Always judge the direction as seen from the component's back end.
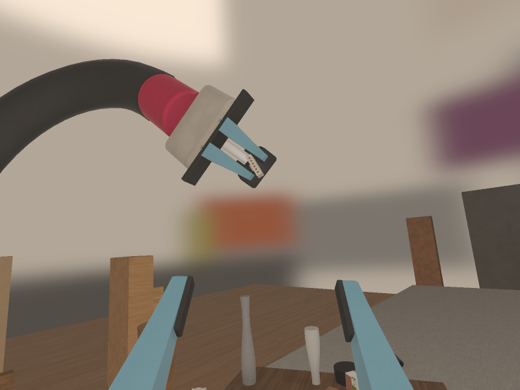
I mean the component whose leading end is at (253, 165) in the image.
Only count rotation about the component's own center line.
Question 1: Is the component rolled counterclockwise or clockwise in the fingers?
counterclockwise
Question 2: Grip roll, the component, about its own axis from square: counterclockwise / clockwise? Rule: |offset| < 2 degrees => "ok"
counterclockwise
